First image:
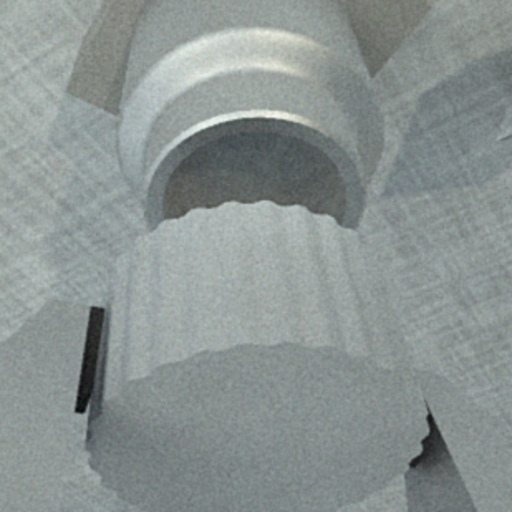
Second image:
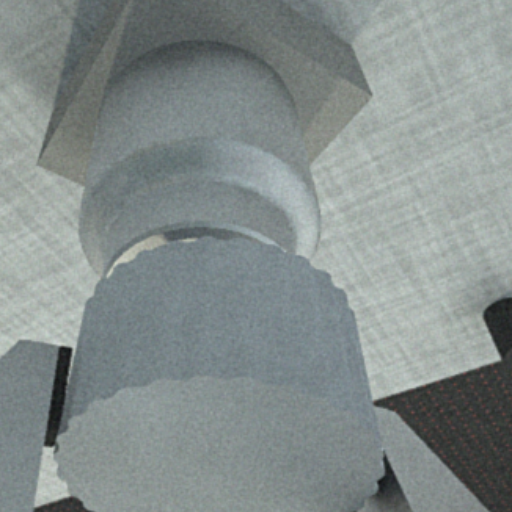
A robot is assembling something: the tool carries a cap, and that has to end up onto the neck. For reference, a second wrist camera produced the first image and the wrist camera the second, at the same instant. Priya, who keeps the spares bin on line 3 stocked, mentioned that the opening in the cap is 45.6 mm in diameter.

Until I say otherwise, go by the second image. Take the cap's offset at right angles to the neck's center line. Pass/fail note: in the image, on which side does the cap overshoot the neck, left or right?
Right
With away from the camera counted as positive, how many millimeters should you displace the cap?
8.6 mm
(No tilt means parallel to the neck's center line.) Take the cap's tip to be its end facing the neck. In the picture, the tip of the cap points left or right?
right
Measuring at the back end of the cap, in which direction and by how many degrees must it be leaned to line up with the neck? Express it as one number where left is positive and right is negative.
-2.2°
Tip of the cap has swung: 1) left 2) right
2
